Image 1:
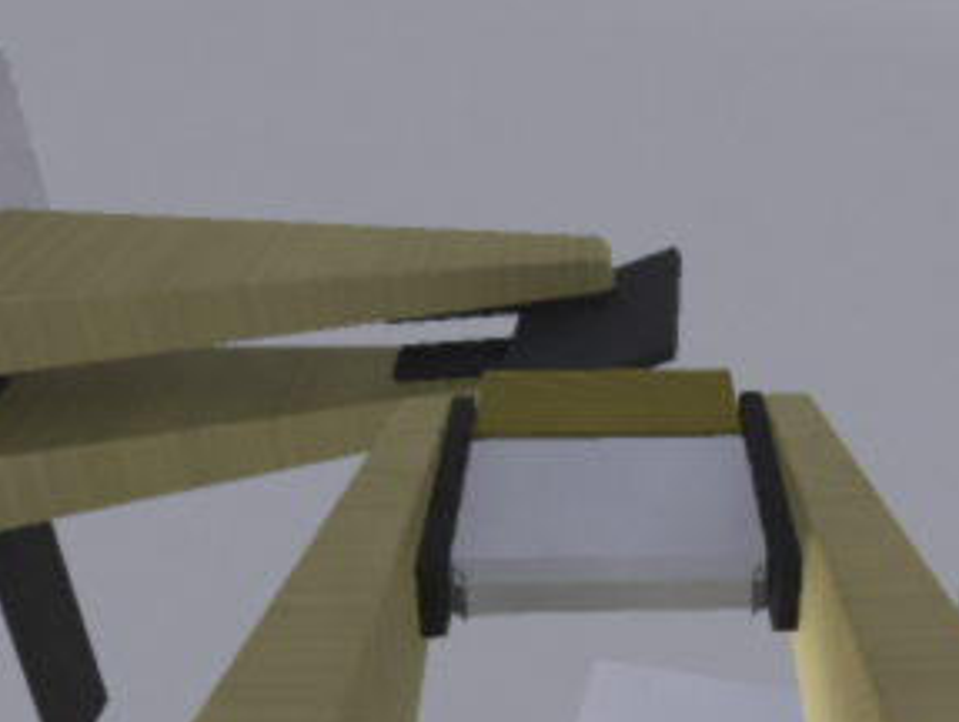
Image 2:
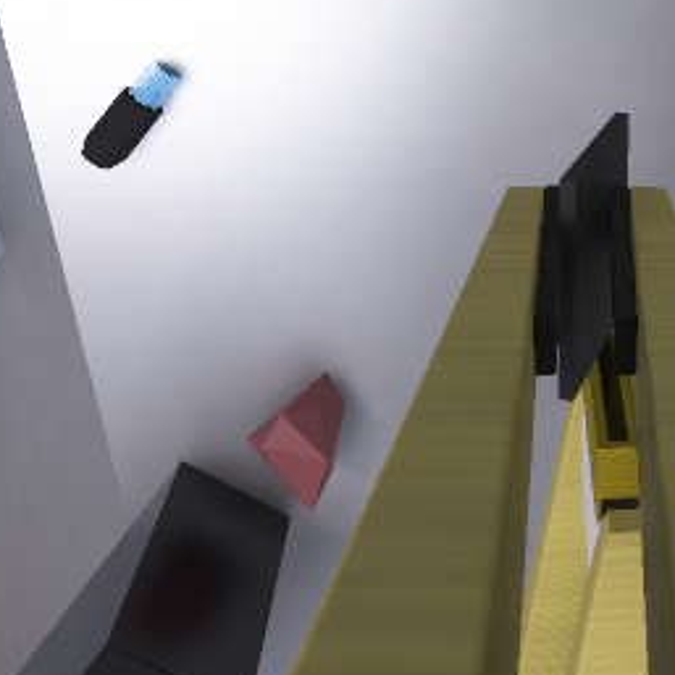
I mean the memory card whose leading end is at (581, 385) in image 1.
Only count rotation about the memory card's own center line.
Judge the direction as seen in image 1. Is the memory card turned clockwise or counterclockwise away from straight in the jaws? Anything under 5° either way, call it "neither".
Counterclockwise
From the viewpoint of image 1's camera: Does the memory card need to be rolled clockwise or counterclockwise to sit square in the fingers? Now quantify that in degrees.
18° clockwise
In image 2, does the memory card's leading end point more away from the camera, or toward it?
Away
